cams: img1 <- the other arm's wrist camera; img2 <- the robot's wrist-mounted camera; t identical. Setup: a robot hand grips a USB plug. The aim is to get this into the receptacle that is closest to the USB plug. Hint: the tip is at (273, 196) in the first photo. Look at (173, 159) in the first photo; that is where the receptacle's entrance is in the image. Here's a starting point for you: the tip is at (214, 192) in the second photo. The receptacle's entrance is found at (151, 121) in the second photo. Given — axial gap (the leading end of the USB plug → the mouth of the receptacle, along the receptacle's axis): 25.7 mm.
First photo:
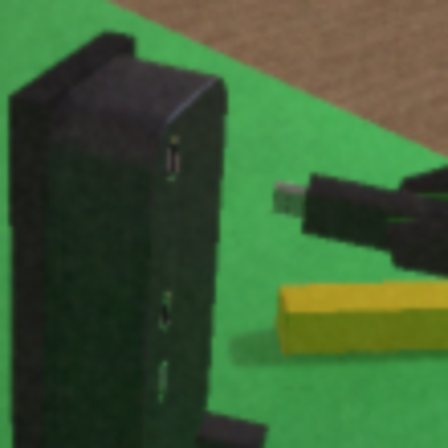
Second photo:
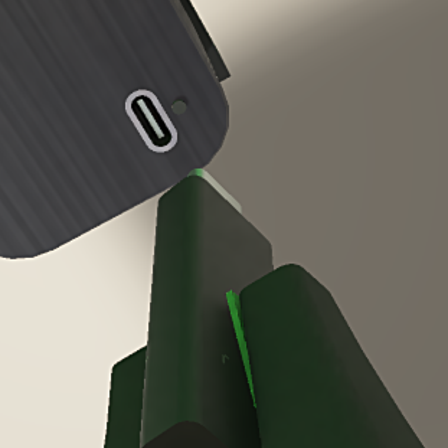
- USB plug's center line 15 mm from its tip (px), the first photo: (342, 211)
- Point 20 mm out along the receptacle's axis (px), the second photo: (173, 190)
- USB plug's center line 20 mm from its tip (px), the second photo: (215, 290)
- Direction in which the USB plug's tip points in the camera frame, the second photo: [0.09, -0.48, 0.88]
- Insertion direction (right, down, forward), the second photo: [-0.09, -0.45, 0.89]
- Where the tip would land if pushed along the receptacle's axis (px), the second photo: (180, 103)
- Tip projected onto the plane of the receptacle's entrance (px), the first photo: (163, 169)
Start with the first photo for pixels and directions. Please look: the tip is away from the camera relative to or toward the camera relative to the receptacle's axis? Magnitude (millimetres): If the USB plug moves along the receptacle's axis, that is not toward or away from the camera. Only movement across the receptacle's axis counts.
4.0 mm toward
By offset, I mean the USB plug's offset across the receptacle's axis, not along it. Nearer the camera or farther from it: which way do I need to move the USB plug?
Farther from it.
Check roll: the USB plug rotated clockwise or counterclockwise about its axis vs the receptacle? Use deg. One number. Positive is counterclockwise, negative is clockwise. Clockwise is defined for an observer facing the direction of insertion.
15.1
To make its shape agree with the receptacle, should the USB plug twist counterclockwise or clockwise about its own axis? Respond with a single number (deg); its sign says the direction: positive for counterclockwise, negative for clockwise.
-15.1
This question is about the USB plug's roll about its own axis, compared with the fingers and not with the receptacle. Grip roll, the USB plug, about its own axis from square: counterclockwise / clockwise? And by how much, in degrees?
5.3° counterclockwise
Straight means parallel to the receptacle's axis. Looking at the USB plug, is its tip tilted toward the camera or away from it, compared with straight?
toward
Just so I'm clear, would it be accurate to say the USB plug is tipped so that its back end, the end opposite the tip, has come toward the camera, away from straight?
No
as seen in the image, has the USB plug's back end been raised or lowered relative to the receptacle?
it's been raised.
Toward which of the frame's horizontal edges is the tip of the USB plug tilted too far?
Toward the bottom edge
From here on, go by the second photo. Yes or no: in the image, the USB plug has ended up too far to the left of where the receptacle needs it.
No
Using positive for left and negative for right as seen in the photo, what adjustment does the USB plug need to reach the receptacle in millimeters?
+4.6 mm
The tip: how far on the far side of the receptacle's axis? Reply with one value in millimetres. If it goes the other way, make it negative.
-1.2
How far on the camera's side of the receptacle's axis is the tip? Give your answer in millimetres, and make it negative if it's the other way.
1.2
